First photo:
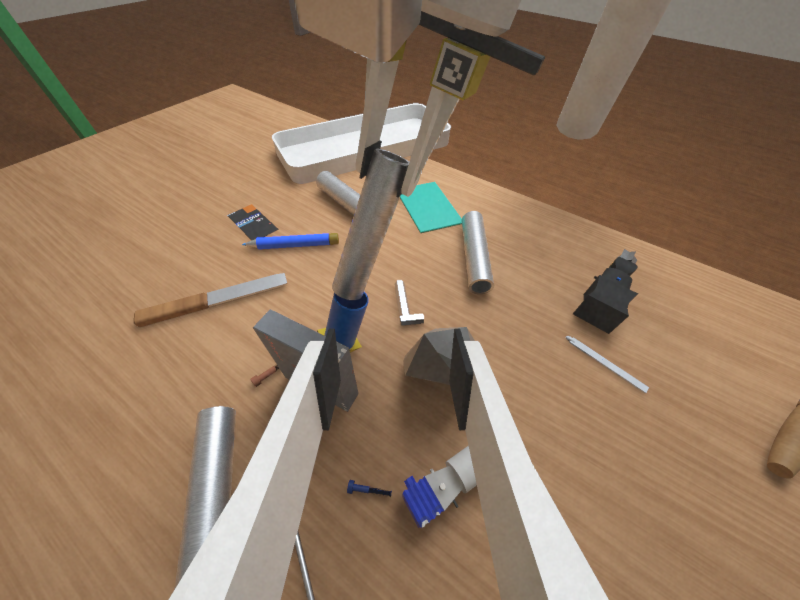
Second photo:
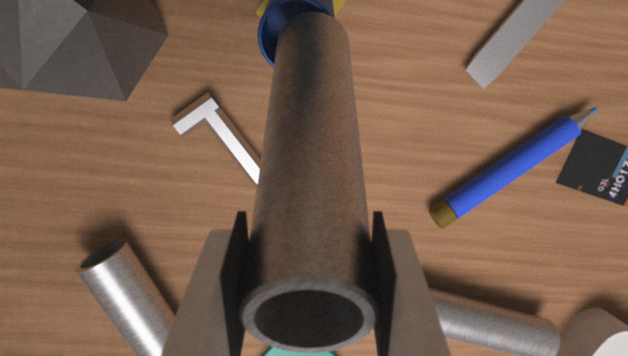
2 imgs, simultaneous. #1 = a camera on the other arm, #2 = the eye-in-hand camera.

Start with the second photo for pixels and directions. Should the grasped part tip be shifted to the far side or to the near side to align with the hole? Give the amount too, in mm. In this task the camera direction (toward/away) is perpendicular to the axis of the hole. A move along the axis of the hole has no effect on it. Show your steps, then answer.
The second photo: tip at (313, 46), hole at (297, 38)
The first photo: tip at (347, 290), hole at (351, 297)
Let g be the gap along the axis, d the offset away from the second photo's camera, and s the offset to the right in the second photo
s ≈ 5.3 mm
In the second photo it looks 1.8 mm out along the axis: 0.27 g + 0.96 d - 0.06 s = 1.8
In the first photo it looks 4.1 mm out along the axis: 0.72 g + 0.63 d + 0.28 s = 4.1
Solving: g = 2.3 mm, d = 1.6 mm
Answer: near side, 1.6 mm
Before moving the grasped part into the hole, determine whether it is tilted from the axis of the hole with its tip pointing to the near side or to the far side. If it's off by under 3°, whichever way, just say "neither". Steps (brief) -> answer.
If it were straight, the grasped part would be seen about 17° from end-on
It's seen about 27° from end-on
Its rear end leans 27 - 17 = 10° to the far side, so its tip points to the near side
Answer: near side
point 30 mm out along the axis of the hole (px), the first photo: (360, 265)
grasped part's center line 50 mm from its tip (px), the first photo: (368, 229)
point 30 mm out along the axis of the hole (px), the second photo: (293, 69)
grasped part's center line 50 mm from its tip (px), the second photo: (311, 144)
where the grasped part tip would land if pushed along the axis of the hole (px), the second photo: (313, 44)
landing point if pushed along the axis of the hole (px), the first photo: (346, 292)
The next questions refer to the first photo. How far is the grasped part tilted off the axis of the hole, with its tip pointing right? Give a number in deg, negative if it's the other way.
-3
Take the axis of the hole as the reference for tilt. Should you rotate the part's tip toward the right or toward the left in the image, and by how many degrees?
Toward the right, 3°
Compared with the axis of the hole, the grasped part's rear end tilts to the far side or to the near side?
far side
